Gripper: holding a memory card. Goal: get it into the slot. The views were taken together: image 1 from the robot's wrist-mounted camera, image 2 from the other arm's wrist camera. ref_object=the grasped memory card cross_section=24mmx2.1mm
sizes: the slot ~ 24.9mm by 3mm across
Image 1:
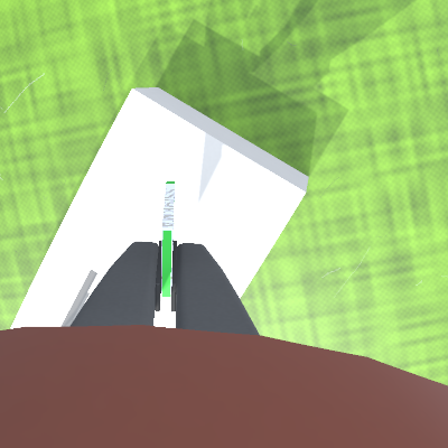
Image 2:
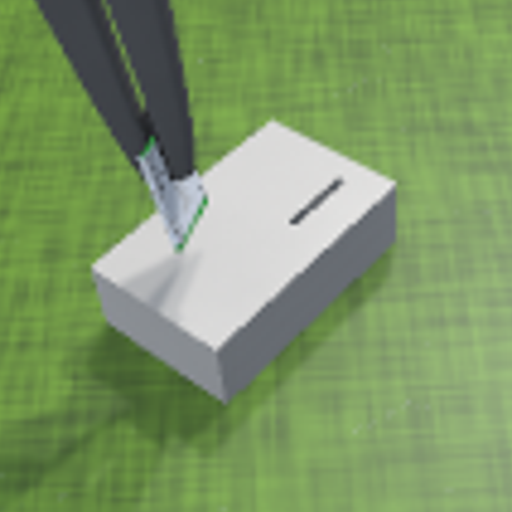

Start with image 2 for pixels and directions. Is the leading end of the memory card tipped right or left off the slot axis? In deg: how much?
right, 10 degrees
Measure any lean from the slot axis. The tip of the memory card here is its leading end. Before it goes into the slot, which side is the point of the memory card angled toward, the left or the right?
It's angled toward the right.
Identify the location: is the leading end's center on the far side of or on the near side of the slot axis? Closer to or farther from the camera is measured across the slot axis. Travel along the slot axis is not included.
near side
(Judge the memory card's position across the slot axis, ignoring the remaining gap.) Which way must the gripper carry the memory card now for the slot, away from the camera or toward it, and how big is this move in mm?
Away from the camera, 17.9 mm.
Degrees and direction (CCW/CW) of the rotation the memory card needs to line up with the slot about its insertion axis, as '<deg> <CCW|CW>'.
27 CW
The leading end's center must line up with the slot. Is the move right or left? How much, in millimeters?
right, 38.3 mm
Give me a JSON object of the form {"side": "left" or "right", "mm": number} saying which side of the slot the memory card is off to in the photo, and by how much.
{"side": "left", "mm": 38.3}
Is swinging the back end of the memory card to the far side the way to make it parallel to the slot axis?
no
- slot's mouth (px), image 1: (77, 305)
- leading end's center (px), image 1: (169, 227)
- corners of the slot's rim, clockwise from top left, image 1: (91, 268), (99, 274), (65, 339), (56, 334)
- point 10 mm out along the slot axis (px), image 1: (63, 317)
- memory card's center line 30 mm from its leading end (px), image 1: (166, 281)
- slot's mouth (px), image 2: (317, 201)
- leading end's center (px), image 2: (192, 226)
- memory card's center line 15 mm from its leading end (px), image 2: (176, 184)
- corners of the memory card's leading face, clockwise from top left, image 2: (202, 201), (208, 201), (182, 252), (175, 252)
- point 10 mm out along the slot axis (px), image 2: (316, 177)
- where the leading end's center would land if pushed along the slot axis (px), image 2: (198, 258)
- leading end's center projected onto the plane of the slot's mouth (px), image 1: (182, 216)
